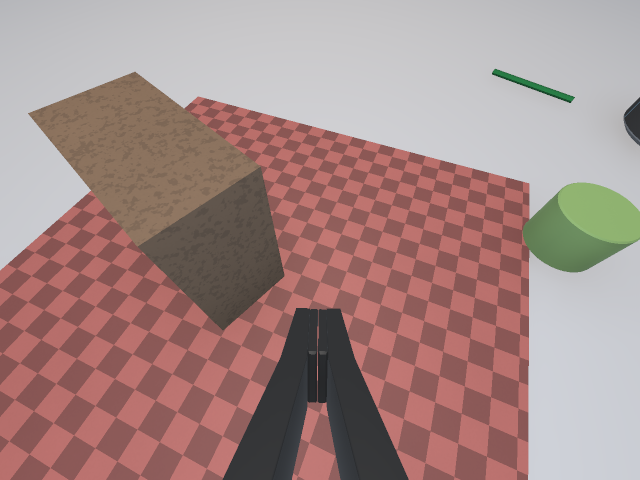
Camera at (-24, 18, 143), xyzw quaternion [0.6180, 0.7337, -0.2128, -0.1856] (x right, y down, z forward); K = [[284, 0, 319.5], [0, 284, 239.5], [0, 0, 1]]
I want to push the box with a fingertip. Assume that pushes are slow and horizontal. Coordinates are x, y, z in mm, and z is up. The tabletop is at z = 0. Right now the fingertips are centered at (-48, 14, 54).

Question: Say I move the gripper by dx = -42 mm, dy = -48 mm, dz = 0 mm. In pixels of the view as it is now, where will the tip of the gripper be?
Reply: (220, 206)

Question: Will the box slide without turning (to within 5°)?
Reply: No
